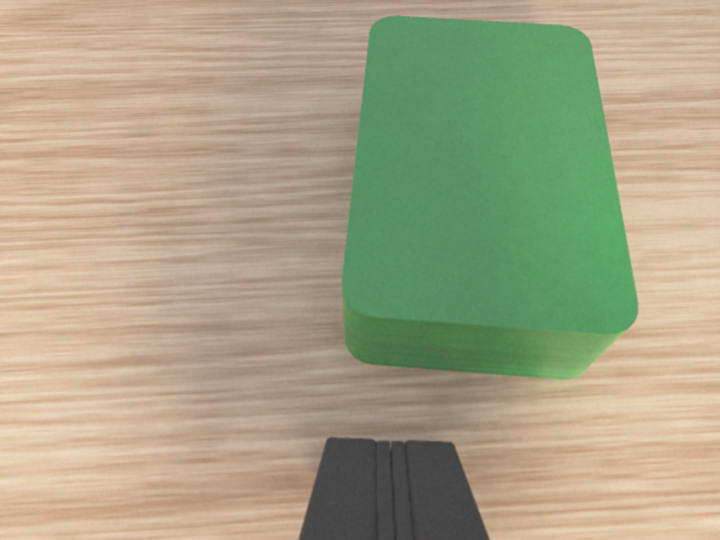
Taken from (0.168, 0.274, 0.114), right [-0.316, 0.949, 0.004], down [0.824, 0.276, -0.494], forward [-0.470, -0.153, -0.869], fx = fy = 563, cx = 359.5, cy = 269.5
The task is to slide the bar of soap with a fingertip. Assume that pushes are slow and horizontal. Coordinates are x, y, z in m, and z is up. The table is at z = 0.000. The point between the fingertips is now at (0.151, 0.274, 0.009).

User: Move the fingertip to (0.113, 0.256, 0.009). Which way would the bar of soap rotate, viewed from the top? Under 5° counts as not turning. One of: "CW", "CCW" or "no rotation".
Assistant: CW

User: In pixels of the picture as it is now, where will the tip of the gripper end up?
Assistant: (358, 277)

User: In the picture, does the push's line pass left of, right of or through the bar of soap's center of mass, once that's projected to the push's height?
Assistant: Left of it
